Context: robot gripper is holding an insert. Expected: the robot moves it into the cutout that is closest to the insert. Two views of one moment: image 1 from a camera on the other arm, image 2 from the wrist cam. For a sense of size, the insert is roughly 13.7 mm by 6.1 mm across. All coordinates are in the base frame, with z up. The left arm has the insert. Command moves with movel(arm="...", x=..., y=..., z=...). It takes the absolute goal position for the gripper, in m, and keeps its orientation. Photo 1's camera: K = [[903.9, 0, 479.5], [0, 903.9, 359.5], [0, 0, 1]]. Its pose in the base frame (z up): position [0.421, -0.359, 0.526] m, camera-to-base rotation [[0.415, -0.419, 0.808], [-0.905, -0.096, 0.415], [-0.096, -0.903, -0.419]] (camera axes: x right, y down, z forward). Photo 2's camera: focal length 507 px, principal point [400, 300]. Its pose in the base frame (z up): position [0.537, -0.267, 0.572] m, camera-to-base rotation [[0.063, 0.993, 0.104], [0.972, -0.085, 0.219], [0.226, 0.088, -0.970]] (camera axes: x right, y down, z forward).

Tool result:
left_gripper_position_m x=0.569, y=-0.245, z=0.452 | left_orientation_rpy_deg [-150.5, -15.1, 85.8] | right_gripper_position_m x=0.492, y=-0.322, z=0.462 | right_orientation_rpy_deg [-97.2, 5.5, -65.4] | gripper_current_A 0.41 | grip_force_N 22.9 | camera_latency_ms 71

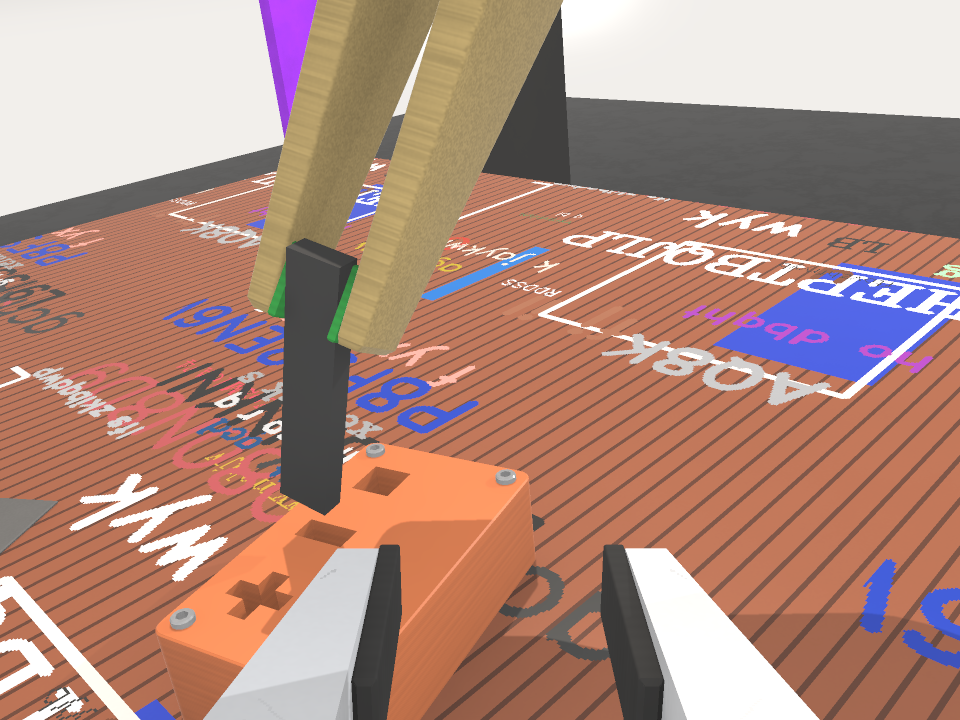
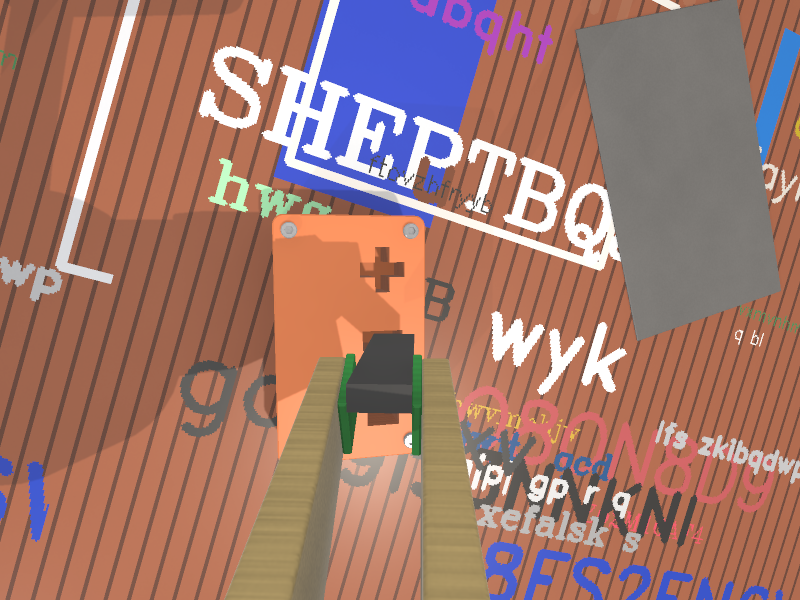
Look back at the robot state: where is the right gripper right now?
x=0.492, y=-0.322, z=0.462
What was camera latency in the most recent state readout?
71 ms
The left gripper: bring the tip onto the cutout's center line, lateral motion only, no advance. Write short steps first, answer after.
Now at x=0.569, y=-0.245, z=0.452
Move by x=0.001, y=-0.002, z=0.000
x: 0.569 + 0.001 = 0.570
y: -0.245 - 0.002 = -0.247
z: 0.452 + 0.000 = 0.452
So: movel(arm="left", x=0.570, y=-0.247, z=0.452)
